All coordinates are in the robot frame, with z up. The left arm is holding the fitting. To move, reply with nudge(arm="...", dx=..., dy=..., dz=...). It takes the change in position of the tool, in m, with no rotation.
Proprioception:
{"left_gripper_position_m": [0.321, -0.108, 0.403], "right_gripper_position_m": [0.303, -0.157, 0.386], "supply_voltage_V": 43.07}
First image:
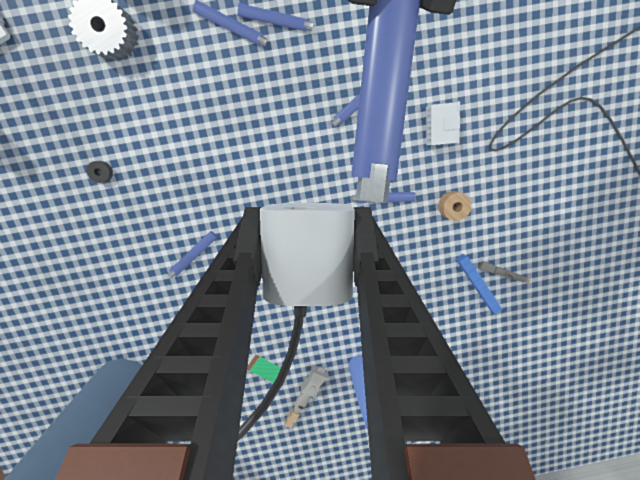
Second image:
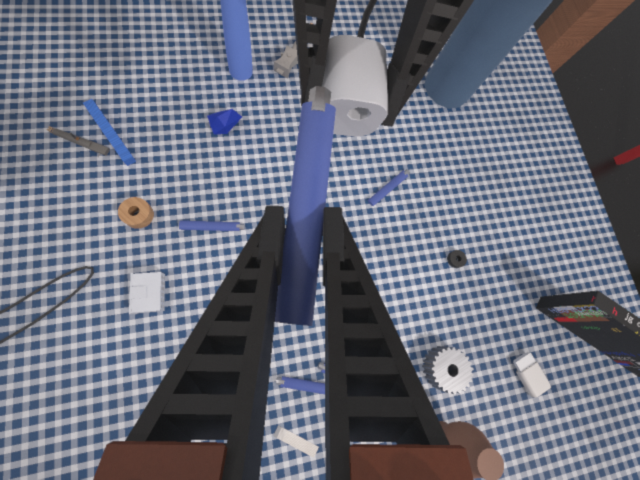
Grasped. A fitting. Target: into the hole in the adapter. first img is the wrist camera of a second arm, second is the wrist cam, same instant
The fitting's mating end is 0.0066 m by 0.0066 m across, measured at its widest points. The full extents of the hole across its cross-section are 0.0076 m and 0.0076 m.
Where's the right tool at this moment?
[0.303, -0.157, 0.386]
